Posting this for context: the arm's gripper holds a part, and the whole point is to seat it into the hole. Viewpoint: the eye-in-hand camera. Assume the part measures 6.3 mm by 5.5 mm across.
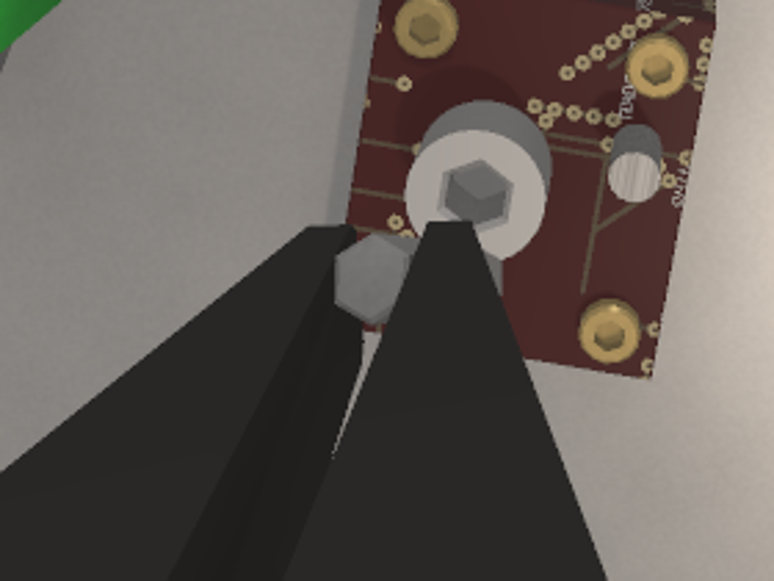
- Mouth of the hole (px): (475, 197)
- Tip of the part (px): (472, 278)
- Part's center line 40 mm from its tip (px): (371, 278)
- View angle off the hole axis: 24.1°
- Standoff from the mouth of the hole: 18 mm
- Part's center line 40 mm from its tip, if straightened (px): (405, 534)
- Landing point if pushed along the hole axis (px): (494, 197)
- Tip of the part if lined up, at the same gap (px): (451, 278)
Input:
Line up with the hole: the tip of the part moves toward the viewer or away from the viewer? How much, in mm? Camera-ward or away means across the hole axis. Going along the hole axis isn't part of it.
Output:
Away, 1 mm
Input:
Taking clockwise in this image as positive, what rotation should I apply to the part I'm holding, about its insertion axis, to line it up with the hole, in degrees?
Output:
+12.5°
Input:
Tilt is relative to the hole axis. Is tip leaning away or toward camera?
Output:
away
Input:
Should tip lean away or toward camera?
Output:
toward
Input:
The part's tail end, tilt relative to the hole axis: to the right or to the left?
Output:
Left
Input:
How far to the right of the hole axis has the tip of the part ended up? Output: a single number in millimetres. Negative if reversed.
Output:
2
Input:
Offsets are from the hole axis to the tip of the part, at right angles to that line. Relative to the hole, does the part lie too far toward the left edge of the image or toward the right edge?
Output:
It lies too far toward the right edge.
